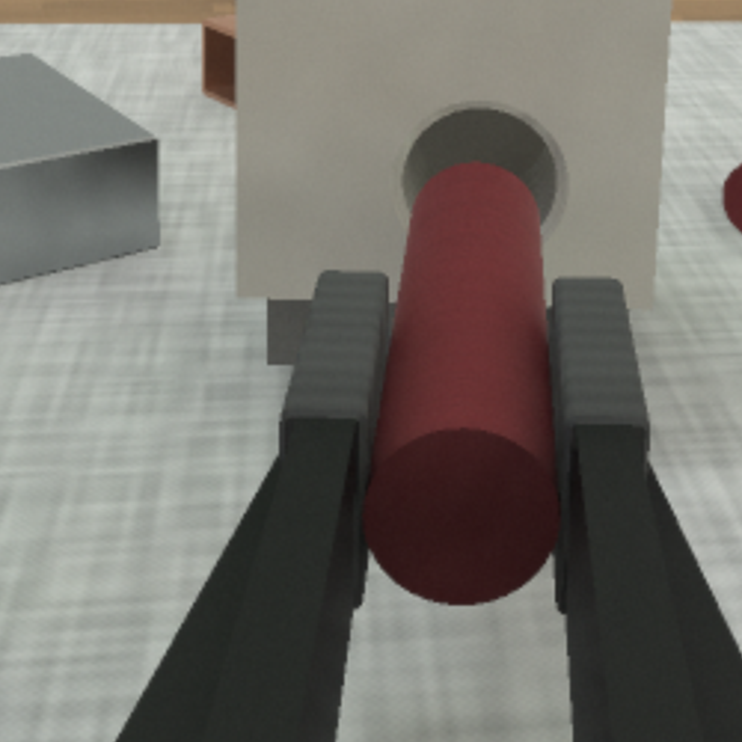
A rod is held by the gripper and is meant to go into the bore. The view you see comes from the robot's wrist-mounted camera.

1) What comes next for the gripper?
It's lined up and straight, so slide it straight in.
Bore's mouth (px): (479, 186)
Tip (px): (475, 223)
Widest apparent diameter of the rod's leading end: 130 px
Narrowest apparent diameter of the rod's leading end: 121 px
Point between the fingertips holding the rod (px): (468, 358)
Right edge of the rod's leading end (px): (539, 225)
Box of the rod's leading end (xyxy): [410, 162, 539, 283]
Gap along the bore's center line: 11.7 mm
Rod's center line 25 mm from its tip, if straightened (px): (471, 313)
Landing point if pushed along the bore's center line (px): (476, 189)
